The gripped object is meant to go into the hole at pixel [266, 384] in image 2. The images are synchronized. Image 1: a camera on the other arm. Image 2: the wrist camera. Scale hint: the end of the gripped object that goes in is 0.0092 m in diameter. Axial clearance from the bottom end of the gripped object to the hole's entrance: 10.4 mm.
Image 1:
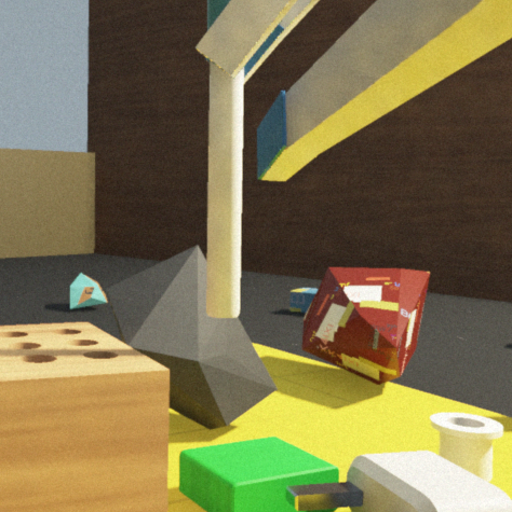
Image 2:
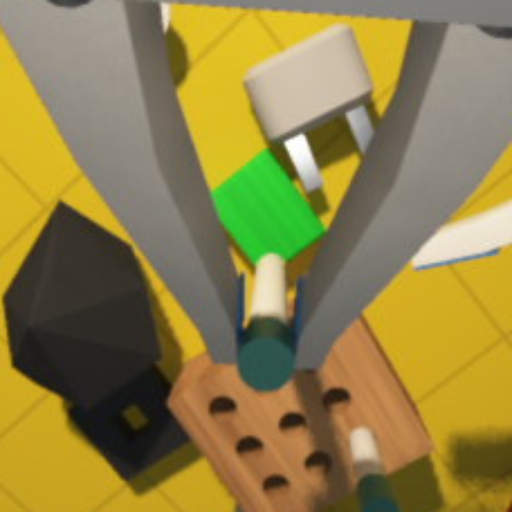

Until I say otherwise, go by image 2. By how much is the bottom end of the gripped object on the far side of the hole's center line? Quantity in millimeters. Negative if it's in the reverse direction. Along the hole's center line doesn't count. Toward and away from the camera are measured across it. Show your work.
Image 2: tip at [271, 268], hole at [266, 384]
Image 1: tip at [222, 315], hole at [82, 342]
Let g be the gap along the axis, d the offset away from image 2's camera, and s the offset to the right in image 2
s ≈ -0.5 mm
In image 2 it looks -35.1 mm out along the axis: 0.34 g + 0.94 d = -35.1
In image 1 it looks 7.8 mm out along the axis: 0.98 g + 0.06 d - 0.19 s = 7.8
Solving: g = 10.4 mm, d = -41.1 mm
Final answer: -41.1
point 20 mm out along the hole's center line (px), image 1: [82, 275]
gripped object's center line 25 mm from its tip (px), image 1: [224, 226]
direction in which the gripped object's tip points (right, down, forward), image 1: [-0.01, 1.00, 0.03]
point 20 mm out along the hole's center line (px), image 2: [265, 406]
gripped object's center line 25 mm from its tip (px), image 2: [270, 286]
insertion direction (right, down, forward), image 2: [0.00, -0.38, 0.92]
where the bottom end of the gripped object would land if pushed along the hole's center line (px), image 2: [271, 262]
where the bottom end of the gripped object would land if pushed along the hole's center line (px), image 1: [222, 352]
